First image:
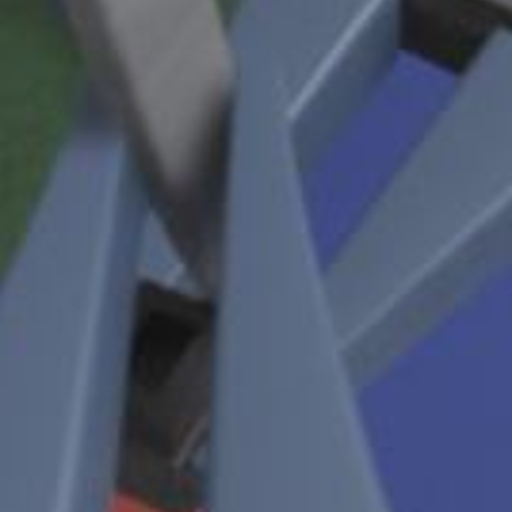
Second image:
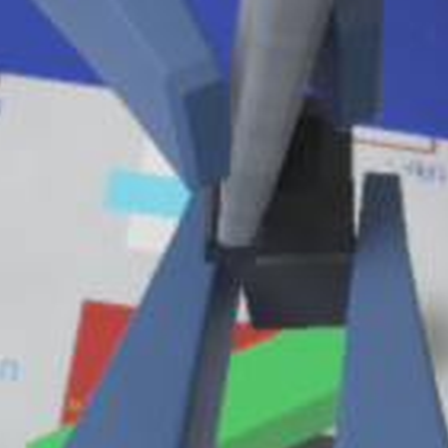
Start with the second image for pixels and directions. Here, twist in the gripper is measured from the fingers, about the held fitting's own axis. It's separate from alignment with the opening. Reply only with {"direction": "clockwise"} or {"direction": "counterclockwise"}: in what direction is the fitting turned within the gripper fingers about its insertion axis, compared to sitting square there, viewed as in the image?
{"direction": "clockwise"}

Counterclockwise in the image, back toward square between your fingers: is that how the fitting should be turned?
Yes

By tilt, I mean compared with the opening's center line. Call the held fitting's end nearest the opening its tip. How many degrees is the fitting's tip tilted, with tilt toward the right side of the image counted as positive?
-12°

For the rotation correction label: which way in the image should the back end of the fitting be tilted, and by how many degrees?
Left, 12°

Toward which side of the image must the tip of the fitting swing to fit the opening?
Right

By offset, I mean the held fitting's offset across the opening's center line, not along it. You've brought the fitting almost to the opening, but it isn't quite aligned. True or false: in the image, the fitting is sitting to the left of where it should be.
True

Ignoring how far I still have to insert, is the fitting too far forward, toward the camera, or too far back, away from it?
It's too far forward.

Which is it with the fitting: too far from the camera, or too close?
Too close to the camera, 8 mm.

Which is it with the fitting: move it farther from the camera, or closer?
Move it farther from the camera, 8 mm.
